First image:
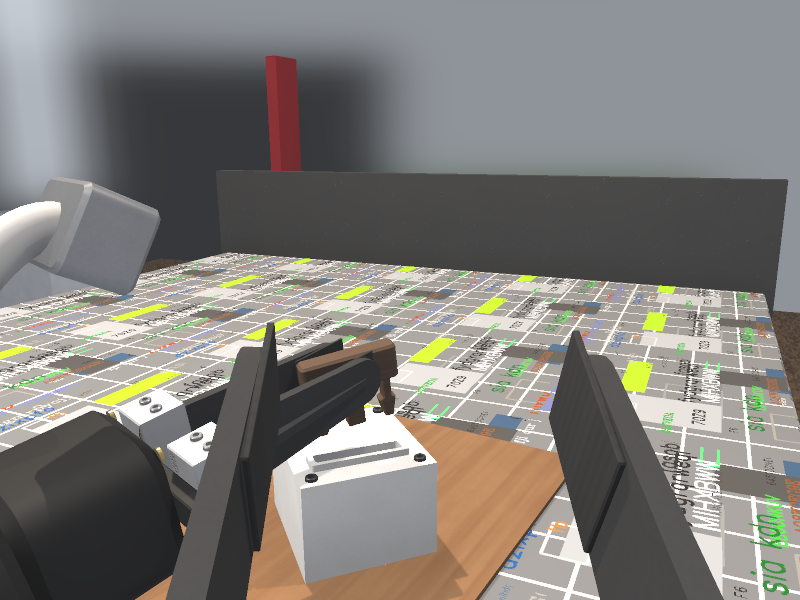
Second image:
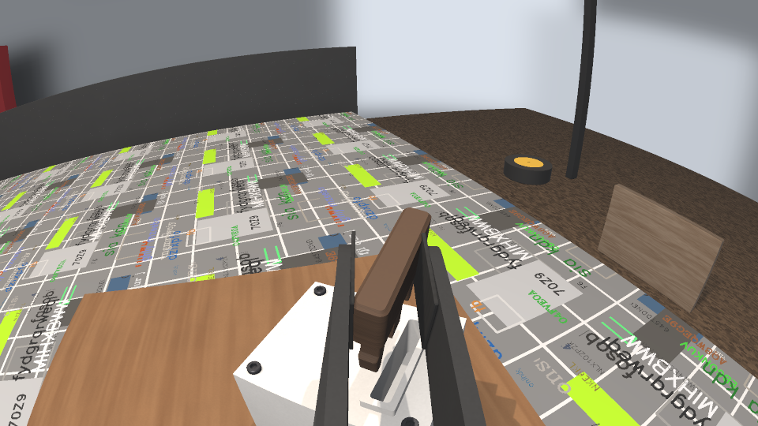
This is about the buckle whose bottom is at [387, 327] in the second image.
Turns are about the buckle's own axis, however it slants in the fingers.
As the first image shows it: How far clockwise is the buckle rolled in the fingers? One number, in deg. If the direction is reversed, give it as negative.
23
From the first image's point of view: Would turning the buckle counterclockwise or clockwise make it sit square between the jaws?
counterclockwise
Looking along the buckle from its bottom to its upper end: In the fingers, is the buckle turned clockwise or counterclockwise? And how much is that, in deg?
23° counterclockwise
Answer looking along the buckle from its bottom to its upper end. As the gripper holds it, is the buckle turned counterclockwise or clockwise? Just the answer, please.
counterclockwise
